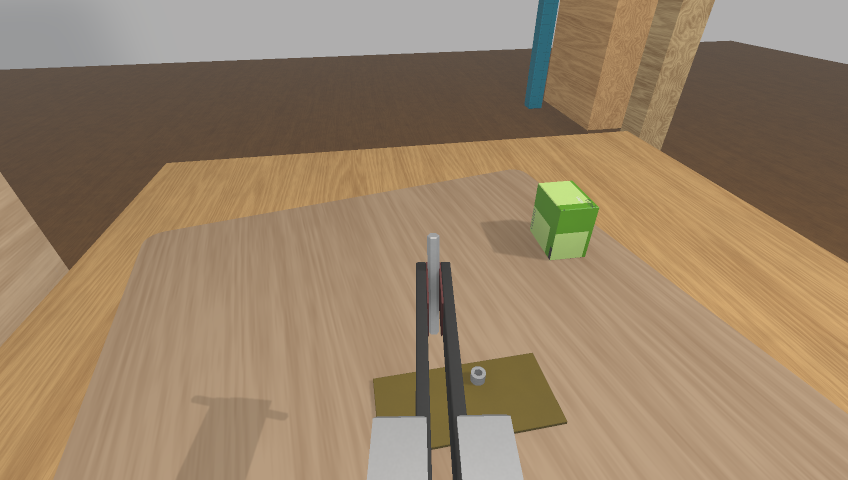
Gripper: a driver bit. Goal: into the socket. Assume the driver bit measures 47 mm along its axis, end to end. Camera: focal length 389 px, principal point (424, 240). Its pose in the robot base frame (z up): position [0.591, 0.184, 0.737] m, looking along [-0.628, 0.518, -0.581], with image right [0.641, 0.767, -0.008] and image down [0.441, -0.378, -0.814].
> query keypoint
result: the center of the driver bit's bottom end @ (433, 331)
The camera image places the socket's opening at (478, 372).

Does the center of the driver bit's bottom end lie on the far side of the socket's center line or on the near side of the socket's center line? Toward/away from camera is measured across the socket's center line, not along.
near side
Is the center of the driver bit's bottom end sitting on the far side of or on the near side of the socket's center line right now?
near side
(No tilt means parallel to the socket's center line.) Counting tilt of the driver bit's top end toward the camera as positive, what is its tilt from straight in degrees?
-6.4°
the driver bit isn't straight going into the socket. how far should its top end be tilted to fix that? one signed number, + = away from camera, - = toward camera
-6.4°
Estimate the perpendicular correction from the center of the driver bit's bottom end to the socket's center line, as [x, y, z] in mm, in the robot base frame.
[-5.1, 40.3, 0.0]
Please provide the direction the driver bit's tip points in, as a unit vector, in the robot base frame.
[0.09, -0.07, -0.99]
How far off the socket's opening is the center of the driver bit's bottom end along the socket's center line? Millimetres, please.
70 mm
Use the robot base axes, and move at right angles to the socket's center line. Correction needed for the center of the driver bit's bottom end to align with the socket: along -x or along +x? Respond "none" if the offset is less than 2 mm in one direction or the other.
-x
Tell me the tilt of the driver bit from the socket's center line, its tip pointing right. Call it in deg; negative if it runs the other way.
1.3
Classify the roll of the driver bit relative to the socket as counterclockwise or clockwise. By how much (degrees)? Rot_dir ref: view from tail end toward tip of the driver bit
Unclear from this view: somewhere between 32.0° clockwise and 3.0° counterclockwise. A closer look or another angle would help.
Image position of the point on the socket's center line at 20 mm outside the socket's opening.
(481, 350)
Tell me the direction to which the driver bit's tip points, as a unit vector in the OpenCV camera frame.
[0.02, 0.87, 0.48]
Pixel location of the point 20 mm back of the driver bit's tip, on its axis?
(433, 294)
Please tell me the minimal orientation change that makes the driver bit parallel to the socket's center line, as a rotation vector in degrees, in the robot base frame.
[4, 5, 0]
